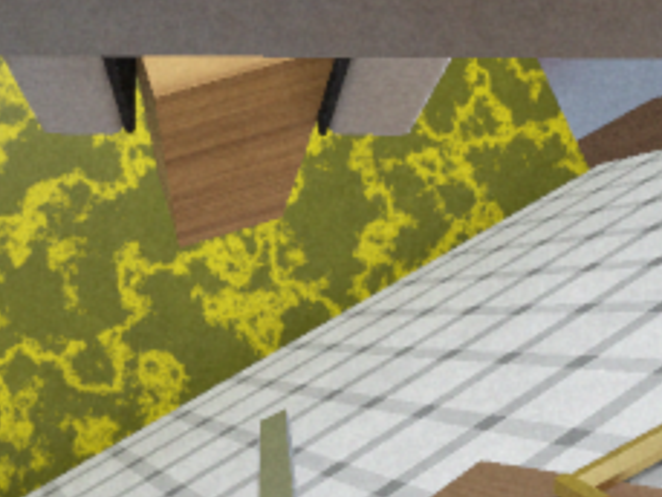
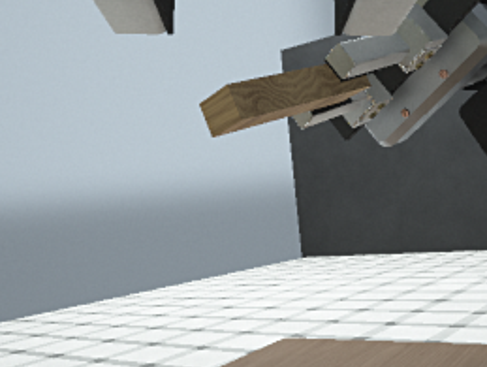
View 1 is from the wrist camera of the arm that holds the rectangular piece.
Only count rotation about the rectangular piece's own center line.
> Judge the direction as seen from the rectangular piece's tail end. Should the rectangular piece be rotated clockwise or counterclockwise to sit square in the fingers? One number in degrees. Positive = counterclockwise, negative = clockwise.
-17
